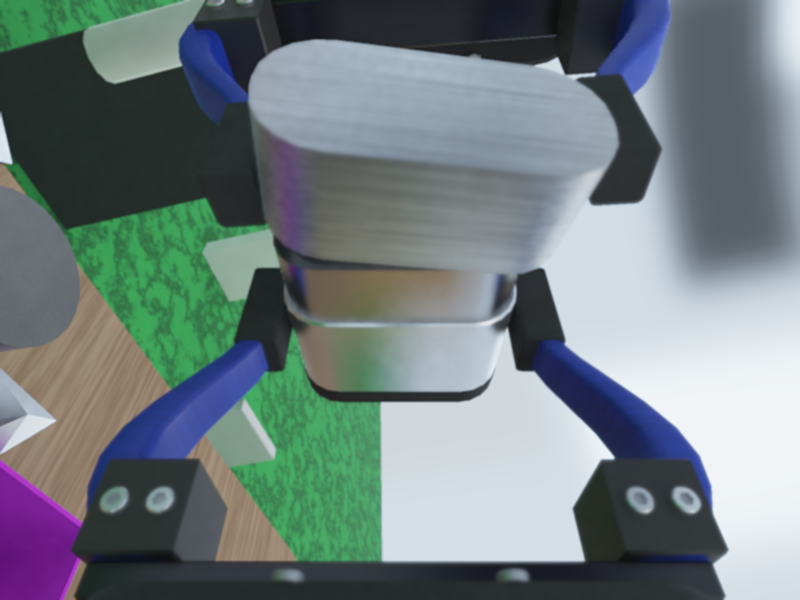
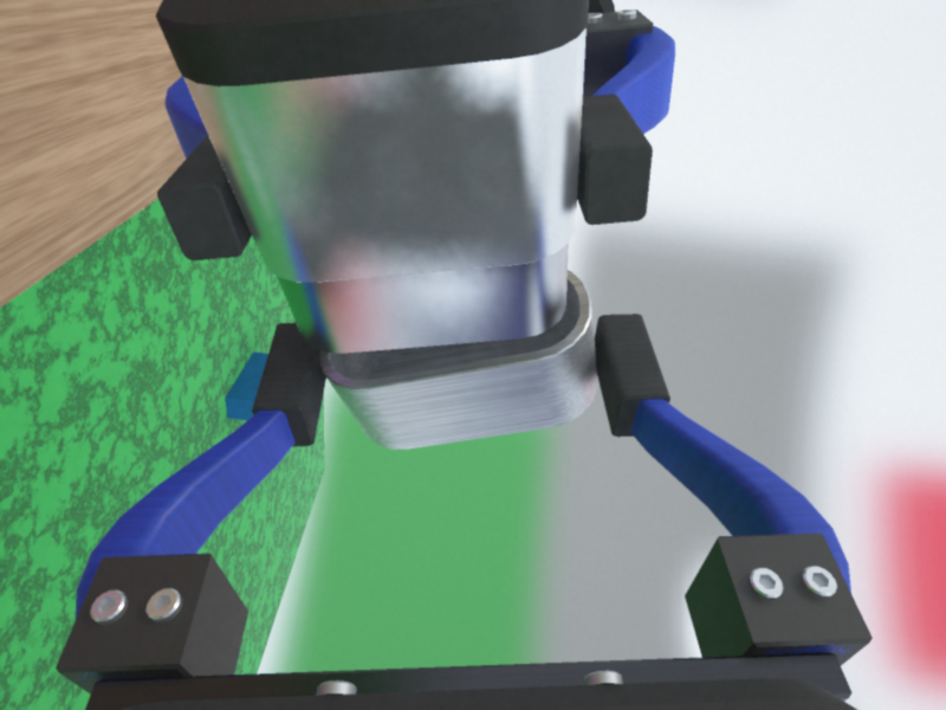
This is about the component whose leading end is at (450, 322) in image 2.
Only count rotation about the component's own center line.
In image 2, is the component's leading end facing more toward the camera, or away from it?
Toward

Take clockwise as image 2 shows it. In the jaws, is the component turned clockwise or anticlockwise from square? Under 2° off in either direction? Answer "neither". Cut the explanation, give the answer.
neither

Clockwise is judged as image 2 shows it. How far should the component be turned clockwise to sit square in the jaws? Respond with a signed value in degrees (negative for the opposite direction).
0.7

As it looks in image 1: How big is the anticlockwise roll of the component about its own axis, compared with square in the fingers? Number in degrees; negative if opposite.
-0.7
